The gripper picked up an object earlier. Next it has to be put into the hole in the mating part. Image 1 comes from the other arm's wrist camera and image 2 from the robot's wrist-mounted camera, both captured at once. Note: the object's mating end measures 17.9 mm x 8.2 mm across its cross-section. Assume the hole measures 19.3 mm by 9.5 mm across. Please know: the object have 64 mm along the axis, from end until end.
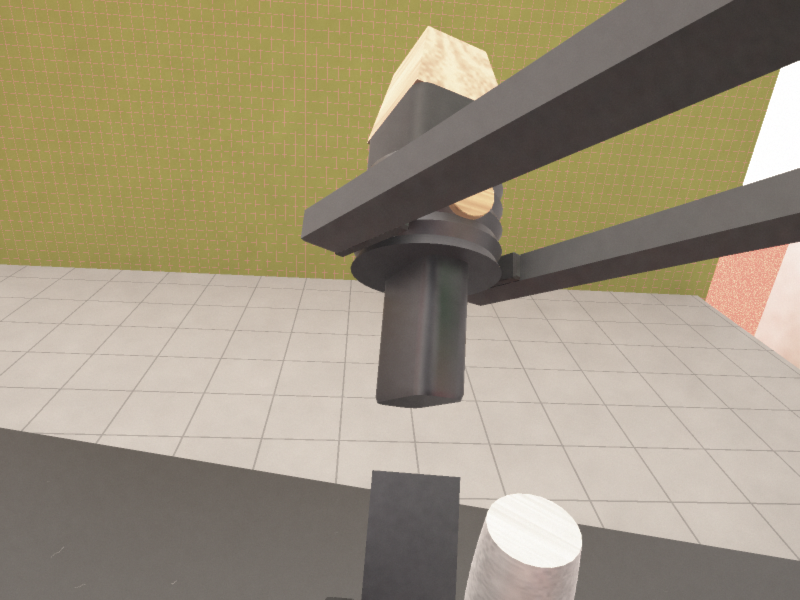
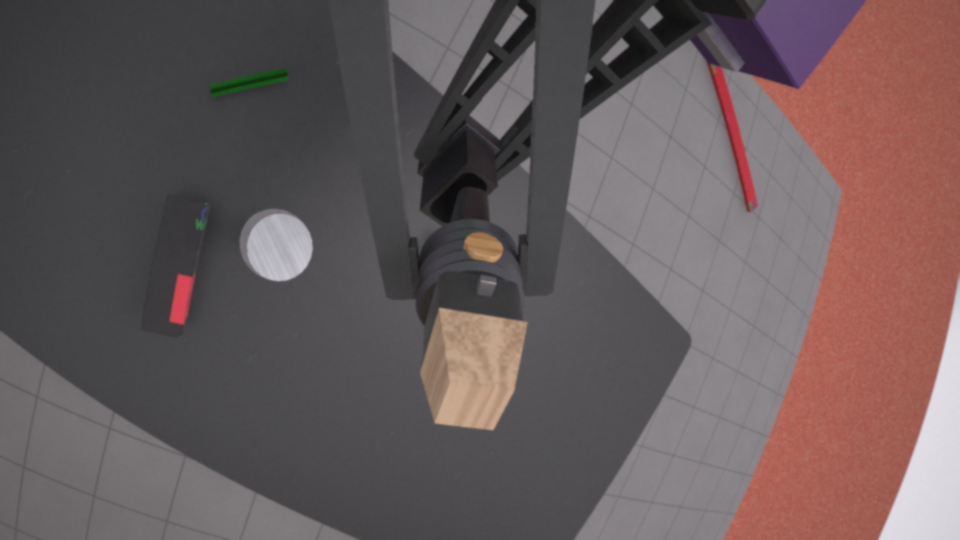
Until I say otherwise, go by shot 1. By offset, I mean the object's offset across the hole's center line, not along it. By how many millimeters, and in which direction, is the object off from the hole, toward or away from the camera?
3 mm toward the camera
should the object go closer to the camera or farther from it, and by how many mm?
farther from the camera, 3 mm
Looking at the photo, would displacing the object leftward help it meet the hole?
No
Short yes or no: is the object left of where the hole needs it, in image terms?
Yes
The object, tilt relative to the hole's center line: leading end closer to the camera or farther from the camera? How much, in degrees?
Closer, 0.1°
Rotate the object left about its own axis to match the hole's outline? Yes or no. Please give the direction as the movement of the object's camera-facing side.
Yes
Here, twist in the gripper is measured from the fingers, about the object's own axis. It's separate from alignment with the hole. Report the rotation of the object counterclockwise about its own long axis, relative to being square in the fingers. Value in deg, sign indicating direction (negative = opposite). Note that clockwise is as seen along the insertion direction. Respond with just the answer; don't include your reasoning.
-15.2
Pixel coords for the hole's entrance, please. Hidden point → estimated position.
(416, 473)
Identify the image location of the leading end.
(416, 402)
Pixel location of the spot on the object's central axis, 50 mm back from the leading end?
(434, 126)
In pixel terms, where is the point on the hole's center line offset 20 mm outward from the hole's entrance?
(424, 347)
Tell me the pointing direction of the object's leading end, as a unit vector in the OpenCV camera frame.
[-0.08, 0.95, -0.30]
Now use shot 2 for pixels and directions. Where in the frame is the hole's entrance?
(458, 198)
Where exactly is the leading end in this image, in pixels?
(467, 213)
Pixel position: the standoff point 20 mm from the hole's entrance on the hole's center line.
(458, 239)
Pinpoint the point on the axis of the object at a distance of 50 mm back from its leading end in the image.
(471, 352)
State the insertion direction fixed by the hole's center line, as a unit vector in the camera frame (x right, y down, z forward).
[-0.03, -0.66, 0.75]
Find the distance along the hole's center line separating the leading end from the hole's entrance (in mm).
11 mm
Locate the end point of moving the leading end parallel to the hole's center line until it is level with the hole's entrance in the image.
(466, 192)
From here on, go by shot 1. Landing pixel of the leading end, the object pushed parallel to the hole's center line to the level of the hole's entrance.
(412, 473)
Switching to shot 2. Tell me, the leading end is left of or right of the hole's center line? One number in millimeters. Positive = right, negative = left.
3
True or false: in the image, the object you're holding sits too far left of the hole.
False
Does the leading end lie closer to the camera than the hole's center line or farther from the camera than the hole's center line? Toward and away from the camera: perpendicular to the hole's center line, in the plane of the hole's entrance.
Closer
